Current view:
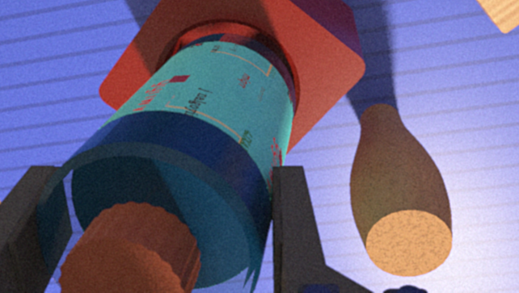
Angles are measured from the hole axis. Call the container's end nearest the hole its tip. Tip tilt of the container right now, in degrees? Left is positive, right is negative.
-4.2°
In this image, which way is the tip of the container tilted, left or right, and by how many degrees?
Right, 4.2 degrees
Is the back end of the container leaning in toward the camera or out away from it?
toward
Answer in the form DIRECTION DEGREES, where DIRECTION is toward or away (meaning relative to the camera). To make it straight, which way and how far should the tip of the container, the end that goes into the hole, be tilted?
toward 3.7
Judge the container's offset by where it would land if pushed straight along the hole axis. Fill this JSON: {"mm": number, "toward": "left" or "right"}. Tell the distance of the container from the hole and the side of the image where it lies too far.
{"mm": 2, "toward": "right"}
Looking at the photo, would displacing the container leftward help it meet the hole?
Yes
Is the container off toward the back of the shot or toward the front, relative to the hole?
Toward the back
